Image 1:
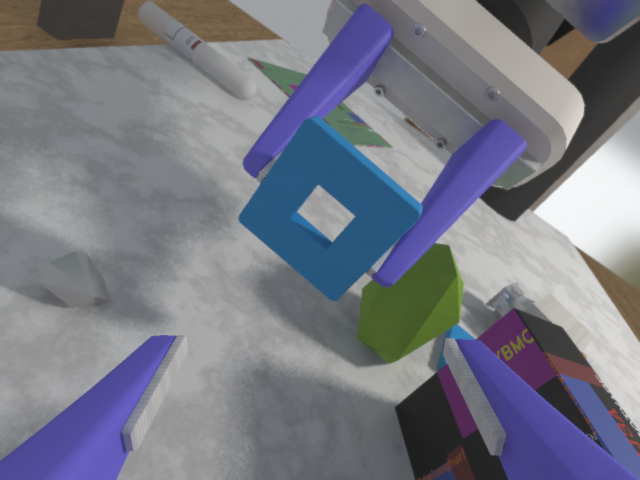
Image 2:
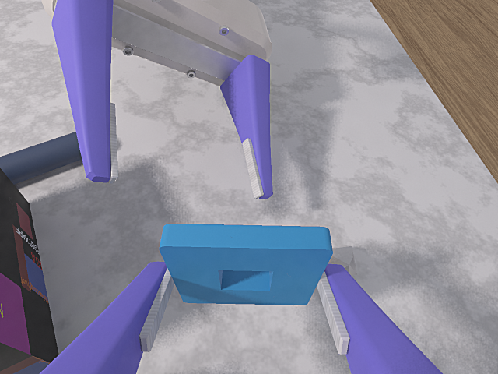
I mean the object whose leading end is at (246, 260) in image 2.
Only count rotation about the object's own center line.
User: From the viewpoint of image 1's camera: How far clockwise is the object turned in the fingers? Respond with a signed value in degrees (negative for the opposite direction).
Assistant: 0

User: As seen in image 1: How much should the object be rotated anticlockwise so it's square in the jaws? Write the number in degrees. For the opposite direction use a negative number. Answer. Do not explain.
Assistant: 0

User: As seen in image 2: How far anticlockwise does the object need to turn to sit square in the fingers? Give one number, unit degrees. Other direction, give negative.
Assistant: 0

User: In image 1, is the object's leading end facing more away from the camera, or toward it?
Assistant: Toward

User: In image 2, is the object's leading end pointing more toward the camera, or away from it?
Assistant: Away
